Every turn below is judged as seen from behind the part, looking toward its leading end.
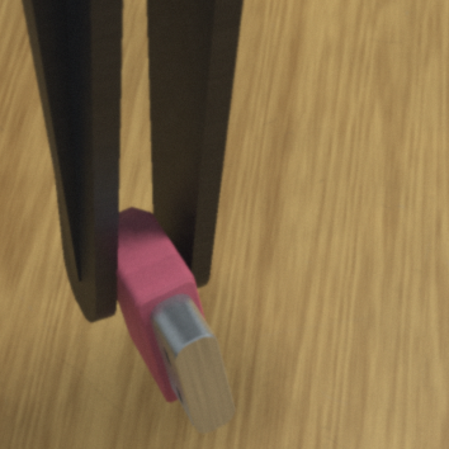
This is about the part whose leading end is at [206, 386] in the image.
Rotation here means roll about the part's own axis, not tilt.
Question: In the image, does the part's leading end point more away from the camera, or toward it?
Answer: Toward

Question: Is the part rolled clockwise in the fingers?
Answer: Yes

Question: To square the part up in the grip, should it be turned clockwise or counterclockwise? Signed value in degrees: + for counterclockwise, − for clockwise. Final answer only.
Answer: +12.3
